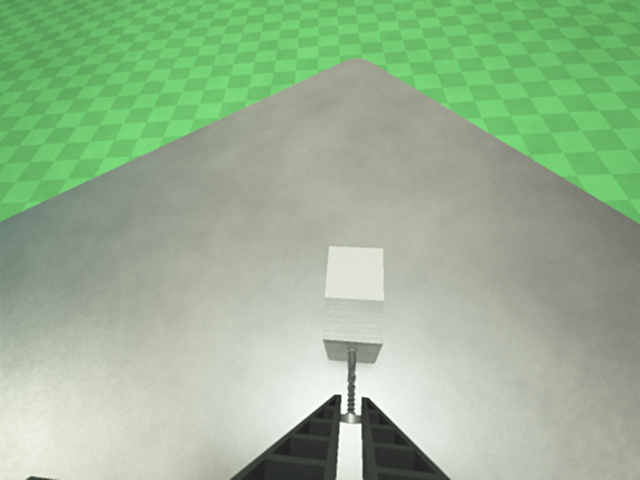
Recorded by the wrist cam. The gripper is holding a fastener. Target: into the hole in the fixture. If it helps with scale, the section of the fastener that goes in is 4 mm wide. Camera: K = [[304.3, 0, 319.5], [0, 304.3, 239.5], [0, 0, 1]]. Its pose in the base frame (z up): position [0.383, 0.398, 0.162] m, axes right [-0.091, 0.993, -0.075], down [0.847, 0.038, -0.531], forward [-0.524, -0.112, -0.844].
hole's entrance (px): (351, 349)

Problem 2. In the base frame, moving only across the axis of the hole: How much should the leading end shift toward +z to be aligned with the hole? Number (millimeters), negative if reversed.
0.0

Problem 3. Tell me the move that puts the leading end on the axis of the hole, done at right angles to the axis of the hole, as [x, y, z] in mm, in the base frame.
[0.0, 0.0, 0.0]

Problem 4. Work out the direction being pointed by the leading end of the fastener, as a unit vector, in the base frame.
[-1.00, -0.02, 0.08]

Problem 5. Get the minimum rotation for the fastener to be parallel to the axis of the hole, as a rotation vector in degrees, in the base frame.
[0, -5, -1]
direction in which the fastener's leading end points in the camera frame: [0.07, -0.89, 0.46]
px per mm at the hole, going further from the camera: 0.6
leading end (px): (352, 350)
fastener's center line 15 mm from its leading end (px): (351, 392)
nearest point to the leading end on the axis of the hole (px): (351, 350)

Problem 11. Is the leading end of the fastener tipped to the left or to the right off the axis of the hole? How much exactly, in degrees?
left, 1.0°
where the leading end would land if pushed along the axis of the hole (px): (352, 349)
